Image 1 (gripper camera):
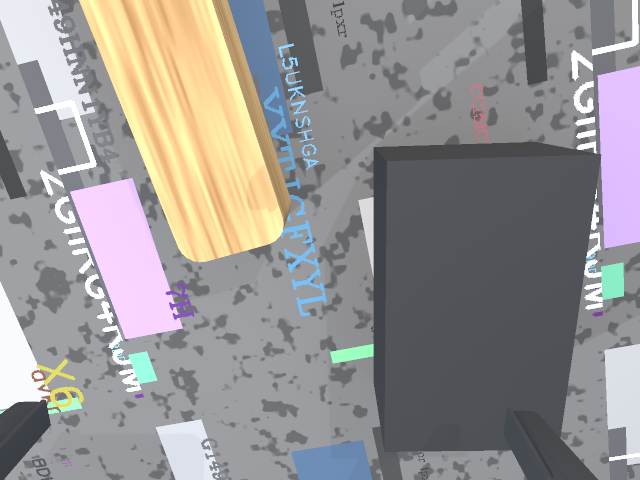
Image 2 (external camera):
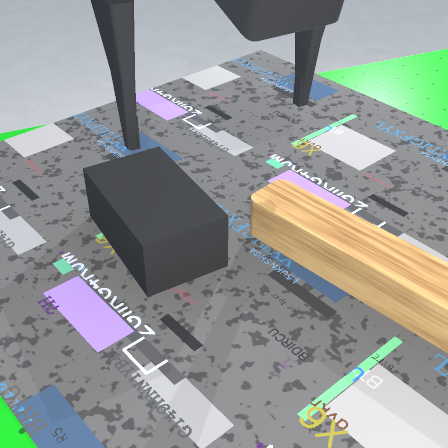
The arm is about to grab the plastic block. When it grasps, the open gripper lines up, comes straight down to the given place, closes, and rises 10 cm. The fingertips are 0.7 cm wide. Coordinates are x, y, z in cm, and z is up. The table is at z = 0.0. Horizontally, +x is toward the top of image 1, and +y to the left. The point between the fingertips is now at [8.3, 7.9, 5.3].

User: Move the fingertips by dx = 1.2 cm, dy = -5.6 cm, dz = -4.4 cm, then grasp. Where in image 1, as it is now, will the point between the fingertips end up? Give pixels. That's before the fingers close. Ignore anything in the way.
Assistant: [478, 286]

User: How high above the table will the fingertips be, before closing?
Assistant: 0.9 cm

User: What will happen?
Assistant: It's held firmly, and lifts cleanly.
